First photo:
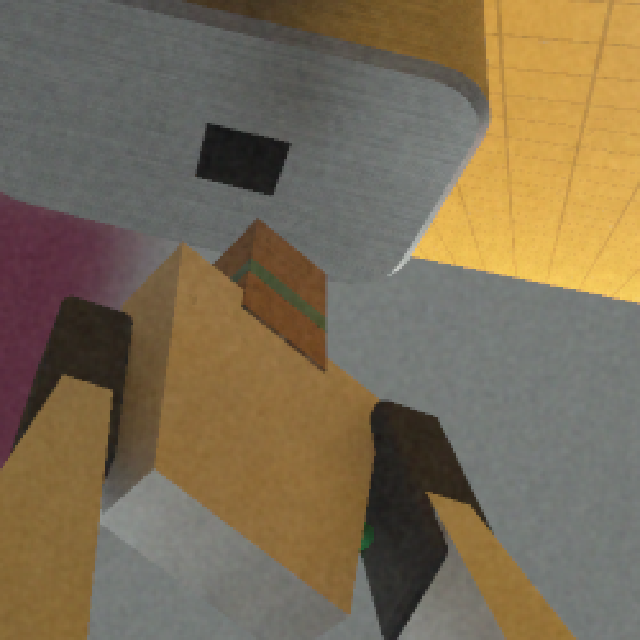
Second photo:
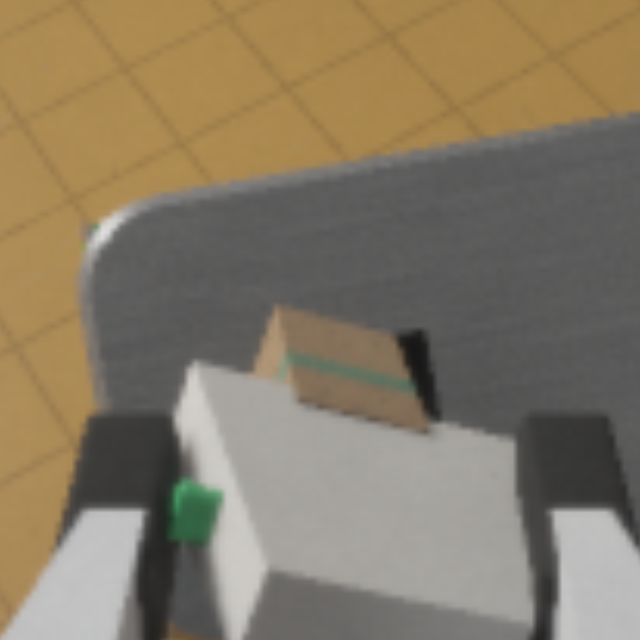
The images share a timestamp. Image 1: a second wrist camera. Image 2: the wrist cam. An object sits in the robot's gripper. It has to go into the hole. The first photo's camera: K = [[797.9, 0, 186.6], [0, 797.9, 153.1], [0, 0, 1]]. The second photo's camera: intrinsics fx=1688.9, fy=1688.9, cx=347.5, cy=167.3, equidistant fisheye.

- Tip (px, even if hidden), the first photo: [263, 265]
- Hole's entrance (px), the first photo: [241, 160]
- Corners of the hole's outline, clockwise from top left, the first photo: [206, 122], [291, 143], [272, 196], [194, 176]
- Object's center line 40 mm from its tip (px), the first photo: [233, 484]
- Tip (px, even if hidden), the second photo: [313, 365]
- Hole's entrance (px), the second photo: [378, 395]
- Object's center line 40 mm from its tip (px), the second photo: [369, 578]
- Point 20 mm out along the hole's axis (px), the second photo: [387, 393]
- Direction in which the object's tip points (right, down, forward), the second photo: [-0.12, -0.29, 0.95]
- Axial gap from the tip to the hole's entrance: 13.9 mm
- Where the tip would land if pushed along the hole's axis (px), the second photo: [313, 368]
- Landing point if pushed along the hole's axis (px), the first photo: [277, 188]
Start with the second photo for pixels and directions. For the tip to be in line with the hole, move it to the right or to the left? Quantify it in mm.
Right, 6.9 mm
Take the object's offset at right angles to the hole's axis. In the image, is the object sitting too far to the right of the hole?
No
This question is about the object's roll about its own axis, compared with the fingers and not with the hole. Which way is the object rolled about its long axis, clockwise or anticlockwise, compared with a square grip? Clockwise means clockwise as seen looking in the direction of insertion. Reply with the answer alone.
Clockwise
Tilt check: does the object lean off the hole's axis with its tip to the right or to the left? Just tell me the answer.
Left
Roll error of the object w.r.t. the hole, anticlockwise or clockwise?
Clockwise
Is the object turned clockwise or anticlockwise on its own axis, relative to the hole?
Clockwise
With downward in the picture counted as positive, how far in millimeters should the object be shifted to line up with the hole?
+2.8 mm
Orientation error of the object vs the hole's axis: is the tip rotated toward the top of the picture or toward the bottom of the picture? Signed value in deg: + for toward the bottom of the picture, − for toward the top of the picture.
-25
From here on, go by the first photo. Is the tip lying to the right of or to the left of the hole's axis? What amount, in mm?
Right, 6.0 mm
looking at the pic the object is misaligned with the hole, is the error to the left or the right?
to the right
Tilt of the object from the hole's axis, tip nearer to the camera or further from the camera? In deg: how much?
Further, 26°
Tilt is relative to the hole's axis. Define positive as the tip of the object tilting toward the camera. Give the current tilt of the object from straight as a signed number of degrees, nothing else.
-26
